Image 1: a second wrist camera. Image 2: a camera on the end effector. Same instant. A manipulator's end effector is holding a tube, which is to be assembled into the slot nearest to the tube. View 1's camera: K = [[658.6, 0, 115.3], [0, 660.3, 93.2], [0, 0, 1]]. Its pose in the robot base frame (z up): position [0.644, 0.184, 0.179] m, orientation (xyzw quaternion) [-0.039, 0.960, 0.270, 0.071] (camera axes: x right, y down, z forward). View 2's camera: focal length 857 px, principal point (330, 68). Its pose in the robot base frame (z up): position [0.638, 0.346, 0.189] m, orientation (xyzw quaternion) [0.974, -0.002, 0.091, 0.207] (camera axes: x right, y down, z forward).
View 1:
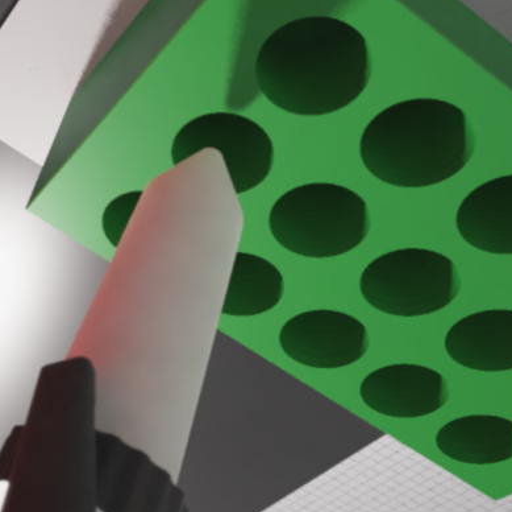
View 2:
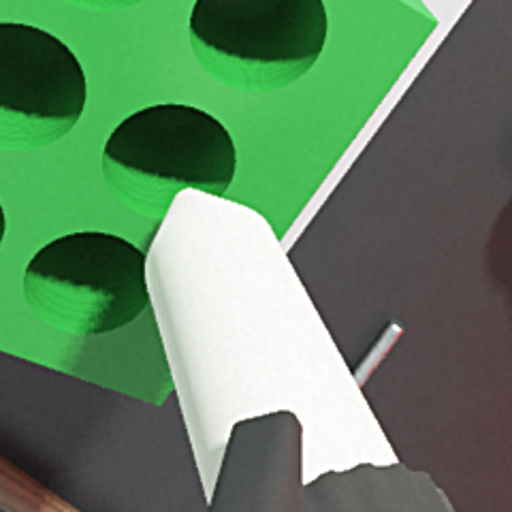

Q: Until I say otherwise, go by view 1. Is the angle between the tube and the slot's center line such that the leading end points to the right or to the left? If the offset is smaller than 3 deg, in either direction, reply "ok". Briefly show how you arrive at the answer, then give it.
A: Leading end at (211, 157)
50 mm back along its center line: (140, 353)
If it were straight, that would be at (199, 360)
The difference has a component of 59.6 px to the left
At about 6.79 px/mm, that's 59.6 / 6.79 = 8.8 mm
Its tail end leans asin(8.8 / 50) = 10° that way, so its leading end points to the right
Answer: Right

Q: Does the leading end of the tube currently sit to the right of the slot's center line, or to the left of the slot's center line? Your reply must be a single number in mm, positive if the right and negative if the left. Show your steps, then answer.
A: Leading end at (211, 157), slot at (222, 155)
Gap along the axis ≈ 6.6 mm
Pushed straight in, it lands at (212, 139)
Its miss has a component of 10.6 px to the left
Scale that way ≈ 4.6 px/mm
Offset = 10.6 / 4.6 = 2.3 mm
Answer: -2.3

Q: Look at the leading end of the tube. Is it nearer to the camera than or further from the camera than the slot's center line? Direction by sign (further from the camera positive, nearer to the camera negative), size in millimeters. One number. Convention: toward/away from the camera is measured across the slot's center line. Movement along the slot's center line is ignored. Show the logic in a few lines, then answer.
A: View 1: leading end at (211, 157), slot at (222, 155)
View 2: leading end at (187, 202), slot at (170, 162)
Let g be the gap along the axis, d the offset away from view 1's camera, and s the offset to the right in view 1
s ≈ -2.3 mm
In view 1 it looks 0.6 mm out along the axis: 0.59 g + 0.81 d + 0.01 s = 0.6
In view 2 it looks 6.6 mm out along the axis: 0.5 g - 0.86 d + 0.08 s = 6.6
Solving: g = 6.6 mm, d = -4.0 mm
Answer: -4.0

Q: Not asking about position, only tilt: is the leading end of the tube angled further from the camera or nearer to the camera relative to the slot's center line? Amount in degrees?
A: 1 deg nearer
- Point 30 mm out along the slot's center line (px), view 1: (218, 252)
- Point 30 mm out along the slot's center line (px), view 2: (172, 271)
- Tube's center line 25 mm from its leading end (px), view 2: (223, 290)
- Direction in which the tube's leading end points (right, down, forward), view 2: [-0.35, -0.36, 0.86]
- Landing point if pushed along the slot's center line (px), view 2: (186, 181)

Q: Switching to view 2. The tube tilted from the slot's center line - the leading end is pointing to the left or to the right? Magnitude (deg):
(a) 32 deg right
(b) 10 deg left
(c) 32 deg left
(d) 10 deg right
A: b

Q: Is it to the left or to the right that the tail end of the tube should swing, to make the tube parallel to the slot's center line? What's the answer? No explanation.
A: Left
